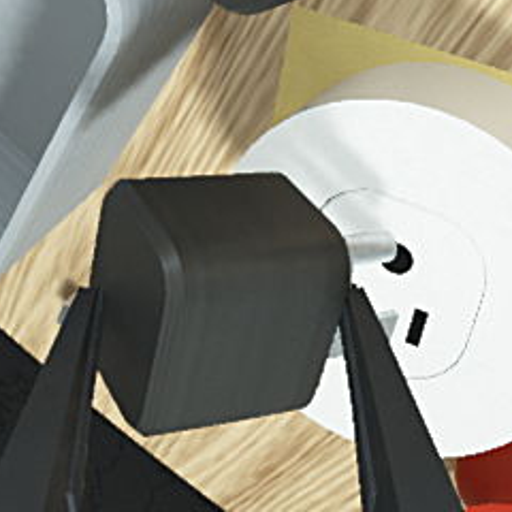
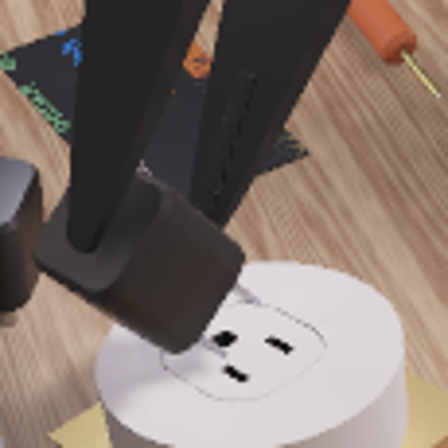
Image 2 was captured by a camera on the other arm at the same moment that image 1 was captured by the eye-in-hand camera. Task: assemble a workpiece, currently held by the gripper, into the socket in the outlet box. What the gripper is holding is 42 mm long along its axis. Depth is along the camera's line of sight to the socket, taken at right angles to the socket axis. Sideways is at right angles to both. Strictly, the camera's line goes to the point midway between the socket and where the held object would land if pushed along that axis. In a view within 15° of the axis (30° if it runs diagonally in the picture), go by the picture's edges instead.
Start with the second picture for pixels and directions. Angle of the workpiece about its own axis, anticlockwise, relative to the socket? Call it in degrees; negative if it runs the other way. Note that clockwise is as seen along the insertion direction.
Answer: -1
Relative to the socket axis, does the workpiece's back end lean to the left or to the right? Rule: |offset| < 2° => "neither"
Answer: left
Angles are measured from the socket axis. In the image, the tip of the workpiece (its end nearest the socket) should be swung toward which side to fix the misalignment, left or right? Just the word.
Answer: left
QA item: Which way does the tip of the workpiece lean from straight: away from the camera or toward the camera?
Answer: The tip leans 19° away from the camera.
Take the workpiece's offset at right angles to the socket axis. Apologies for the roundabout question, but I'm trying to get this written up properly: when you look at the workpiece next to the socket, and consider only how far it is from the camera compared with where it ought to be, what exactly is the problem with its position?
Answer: It's too far from the camera
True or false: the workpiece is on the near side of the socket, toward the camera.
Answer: False
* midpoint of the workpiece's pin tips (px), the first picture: (379,277)
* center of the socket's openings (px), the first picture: (388,288)
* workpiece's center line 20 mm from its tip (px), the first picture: (265,293)
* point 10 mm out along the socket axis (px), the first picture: (364,318)
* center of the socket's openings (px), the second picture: (241,349)
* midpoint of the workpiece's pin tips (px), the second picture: (220,318)
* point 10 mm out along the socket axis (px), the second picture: (236,311)
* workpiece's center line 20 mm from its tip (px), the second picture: (164,276)
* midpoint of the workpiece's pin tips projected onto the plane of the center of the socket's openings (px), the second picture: (223,341)
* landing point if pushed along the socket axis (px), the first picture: (393,260)
